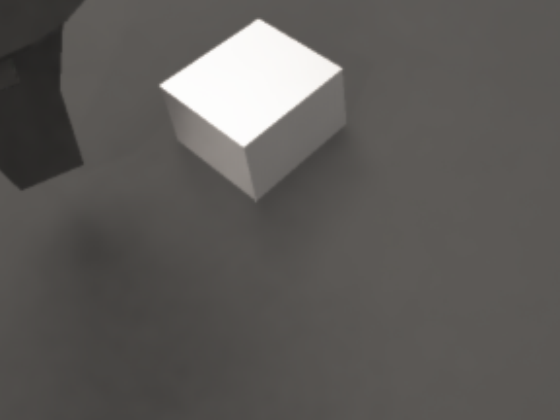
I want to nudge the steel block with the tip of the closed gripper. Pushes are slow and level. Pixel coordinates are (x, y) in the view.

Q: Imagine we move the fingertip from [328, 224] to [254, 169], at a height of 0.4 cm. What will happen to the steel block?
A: It slides, and turns clockwise by about 25° (seen from above).
